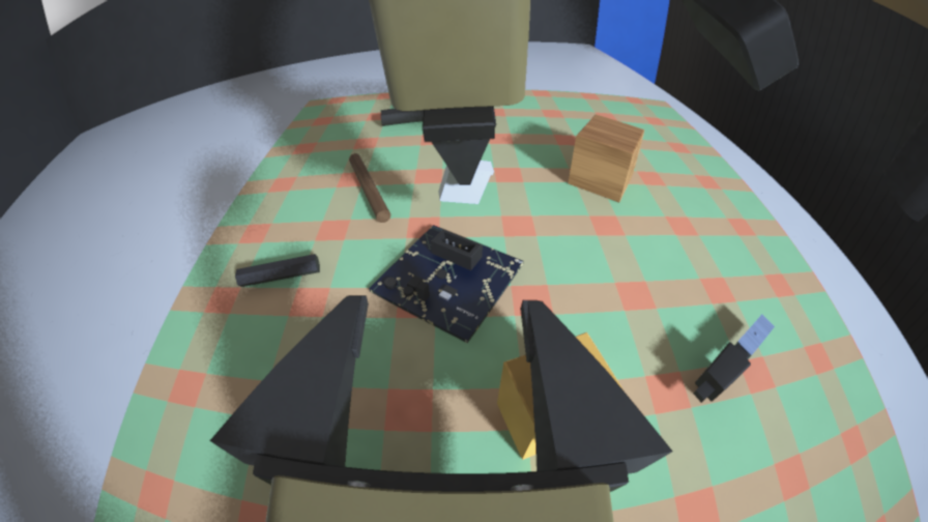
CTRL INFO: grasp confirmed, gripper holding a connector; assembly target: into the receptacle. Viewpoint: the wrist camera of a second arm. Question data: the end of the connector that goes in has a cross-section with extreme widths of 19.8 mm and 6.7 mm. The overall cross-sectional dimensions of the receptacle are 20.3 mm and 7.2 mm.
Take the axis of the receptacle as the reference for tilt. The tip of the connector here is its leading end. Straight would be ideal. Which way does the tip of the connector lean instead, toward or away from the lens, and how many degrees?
Away from the lens, 7.8°

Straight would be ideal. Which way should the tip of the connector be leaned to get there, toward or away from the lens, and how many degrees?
Toward the lens, 7.8°

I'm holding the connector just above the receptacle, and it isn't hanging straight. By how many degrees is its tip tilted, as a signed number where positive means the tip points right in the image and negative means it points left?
-15.7°

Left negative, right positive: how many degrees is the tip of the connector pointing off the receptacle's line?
-15.7°

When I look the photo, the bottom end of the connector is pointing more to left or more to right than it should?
left

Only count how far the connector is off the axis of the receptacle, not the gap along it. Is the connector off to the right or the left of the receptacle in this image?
The right

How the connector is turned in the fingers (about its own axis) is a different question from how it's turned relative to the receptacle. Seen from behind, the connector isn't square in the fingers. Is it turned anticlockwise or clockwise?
anticlockwise

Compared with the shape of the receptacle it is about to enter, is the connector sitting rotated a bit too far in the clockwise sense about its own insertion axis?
No

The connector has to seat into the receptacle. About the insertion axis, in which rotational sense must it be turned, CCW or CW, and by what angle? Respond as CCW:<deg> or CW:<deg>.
CW:41.6

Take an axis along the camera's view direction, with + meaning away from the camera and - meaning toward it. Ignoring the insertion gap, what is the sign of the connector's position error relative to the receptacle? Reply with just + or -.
+

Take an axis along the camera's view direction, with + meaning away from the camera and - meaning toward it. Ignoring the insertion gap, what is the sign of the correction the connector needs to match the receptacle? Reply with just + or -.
-

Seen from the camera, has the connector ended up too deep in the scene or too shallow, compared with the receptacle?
Too deep
